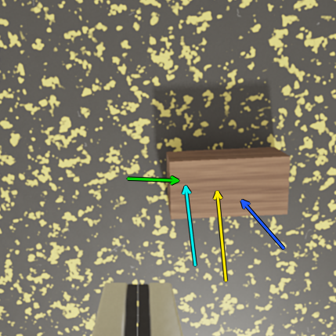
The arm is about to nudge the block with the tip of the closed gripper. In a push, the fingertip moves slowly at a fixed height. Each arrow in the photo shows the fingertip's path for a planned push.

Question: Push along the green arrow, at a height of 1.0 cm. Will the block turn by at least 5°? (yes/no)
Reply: no
